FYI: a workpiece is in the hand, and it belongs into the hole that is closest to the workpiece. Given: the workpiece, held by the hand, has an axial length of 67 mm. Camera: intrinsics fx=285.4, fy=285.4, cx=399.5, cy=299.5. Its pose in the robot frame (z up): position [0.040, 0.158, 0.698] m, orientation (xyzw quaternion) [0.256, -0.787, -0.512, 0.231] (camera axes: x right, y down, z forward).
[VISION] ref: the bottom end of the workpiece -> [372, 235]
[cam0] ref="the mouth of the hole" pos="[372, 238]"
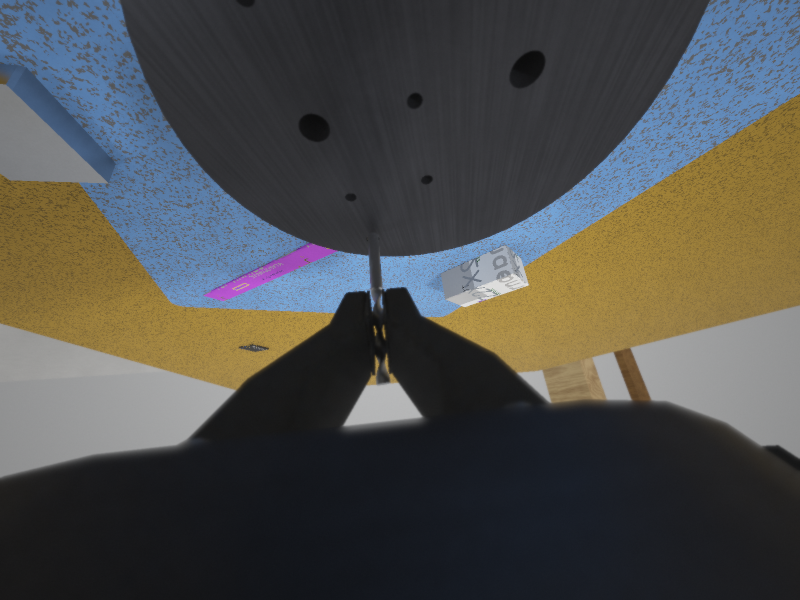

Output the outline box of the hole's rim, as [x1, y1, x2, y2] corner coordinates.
[366, 235, 379, 242]

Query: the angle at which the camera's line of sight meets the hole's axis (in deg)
56 degrees

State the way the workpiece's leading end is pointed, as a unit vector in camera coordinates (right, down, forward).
[-0.10, -0.85, 0.52]

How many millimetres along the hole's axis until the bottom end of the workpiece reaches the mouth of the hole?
1.8 mm

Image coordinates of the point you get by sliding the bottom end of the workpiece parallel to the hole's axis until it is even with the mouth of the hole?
[372, 232]

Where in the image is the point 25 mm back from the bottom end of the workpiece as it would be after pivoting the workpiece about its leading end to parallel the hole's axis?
[376, 285]

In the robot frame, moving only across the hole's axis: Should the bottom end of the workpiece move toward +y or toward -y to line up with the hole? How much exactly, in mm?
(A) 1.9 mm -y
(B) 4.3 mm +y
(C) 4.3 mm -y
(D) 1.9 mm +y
B

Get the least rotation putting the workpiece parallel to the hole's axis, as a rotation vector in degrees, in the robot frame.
[-8, -6, 0]

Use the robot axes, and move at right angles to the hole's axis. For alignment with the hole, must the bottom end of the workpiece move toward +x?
no

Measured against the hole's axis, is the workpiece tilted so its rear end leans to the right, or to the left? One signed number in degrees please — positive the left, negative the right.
0

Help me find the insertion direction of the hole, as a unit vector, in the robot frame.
[0.00, 0.00, -1.00]

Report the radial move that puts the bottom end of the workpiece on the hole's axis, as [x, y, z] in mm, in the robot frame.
[-3.1, 4.3, 0.0]

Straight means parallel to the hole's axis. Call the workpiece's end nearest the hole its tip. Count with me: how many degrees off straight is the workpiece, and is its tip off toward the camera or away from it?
10 degrees, away from the camera.

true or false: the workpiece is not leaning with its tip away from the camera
false

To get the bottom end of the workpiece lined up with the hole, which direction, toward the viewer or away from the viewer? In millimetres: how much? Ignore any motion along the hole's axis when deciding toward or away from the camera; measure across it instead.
away, 5.3 mm
